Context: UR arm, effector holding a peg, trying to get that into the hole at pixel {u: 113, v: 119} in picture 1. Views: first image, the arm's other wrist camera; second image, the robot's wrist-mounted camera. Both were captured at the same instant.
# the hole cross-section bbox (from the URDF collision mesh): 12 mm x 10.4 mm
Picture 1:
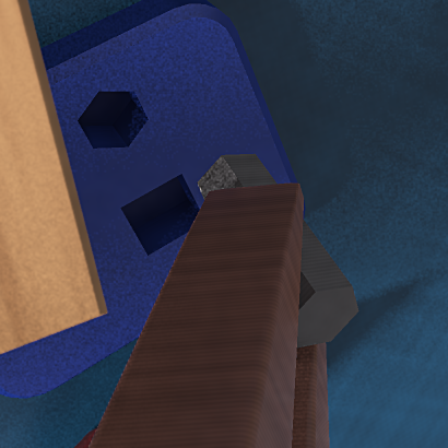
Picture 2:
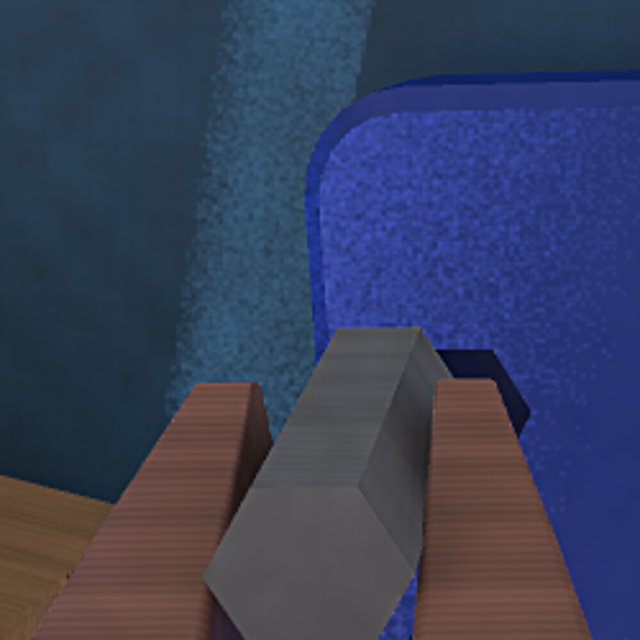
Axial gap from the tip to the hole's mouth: 29 mm
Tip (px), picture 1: (231, 180)
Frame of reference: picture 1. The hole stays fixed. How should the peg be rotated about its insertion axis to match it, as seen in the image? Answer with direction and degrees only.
counterclockwise 2 degrees
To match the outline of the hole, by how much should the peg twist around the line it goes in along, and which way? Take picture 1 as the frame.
Anticlockwise, 2°.
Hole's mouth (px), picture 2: (459, 412)
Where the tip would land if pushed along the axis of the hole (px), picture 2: (486, 304)
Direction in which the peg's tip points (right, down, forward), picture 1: [-0.52, -0.54, 0.66]
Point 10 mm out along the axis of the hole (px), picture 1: (131, 143)
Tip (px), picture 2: (382, 397)
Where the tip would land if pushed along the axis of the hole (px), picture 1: (166, 108)
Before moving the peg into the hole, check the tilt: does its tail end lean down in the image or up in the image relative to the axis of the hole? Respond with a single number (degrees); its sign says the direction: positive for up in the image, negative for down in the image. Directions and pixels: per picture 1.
-10
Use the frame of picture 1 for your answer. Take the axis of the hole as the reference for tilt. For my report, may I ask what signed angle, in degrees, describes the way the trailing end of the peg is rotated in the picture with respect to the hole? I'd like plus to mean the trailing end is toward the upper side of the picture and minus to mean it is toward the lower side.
-10°
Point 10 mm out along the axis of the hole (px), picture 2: (426, 446)
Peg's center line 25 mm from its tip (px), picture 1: (306, 292)
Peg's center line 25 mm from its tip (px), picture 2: (323, 539)
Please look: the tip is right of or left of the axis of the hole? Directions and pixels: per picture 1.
Right
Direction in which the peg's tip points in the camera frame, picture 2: [0.00, -0.22, 0.98]
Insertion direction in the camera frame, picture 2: [0.16, -0.17, 0.97]
